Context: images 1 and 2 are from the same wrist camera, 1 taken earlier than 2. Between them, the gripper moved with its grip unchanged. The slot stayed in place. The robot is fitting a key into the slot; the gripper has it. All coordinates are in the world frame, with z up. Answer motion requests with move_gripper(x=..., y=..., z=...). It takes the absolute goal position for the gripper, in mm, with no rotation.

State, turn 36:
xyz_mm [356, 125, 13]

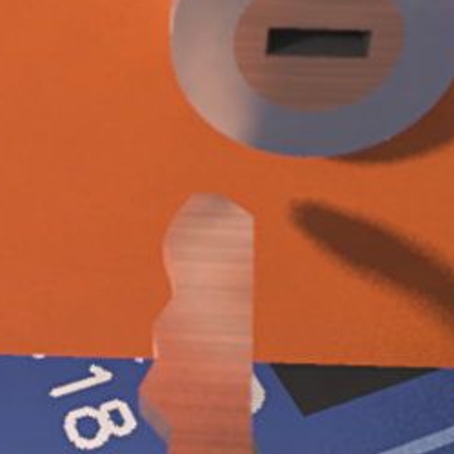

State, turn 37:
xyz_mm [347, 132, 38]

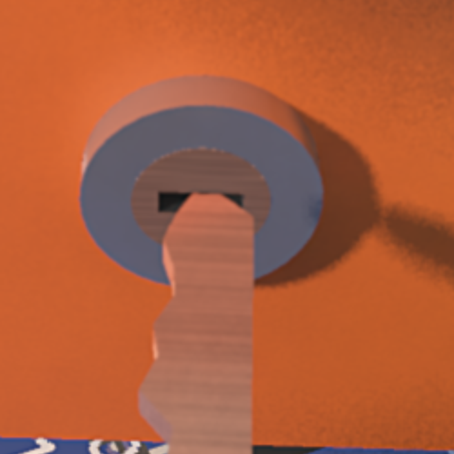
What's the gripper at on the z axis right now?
38 mm

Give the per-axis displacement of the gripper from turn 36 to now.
[-9, 7, 25]

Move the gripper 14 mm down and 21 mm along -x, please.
move_gripper(x=326, y=132, z=24)
